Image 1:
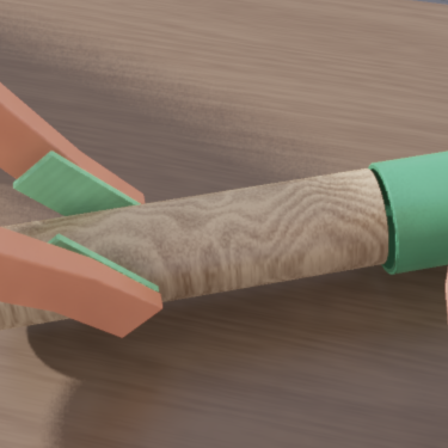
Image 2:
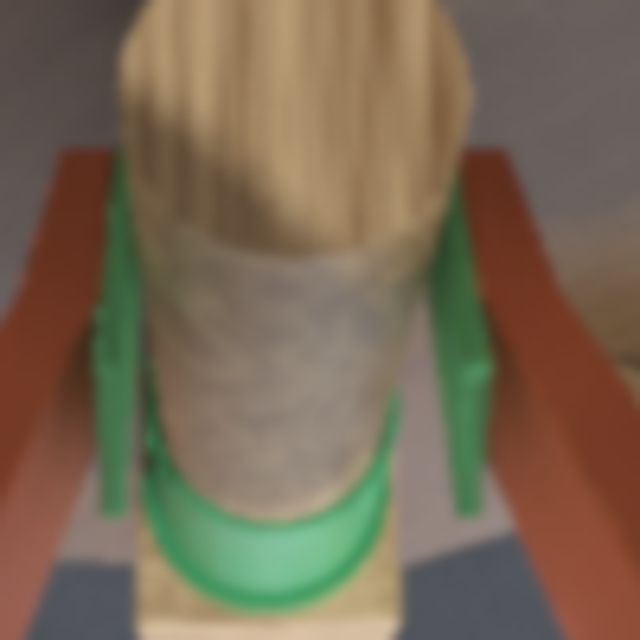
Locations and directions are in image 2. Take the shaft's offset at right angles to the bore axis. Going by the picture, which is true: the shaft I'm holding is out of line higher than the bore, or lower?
lower

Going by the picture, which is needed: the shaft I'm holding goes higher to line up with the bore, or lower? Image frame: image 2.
higher
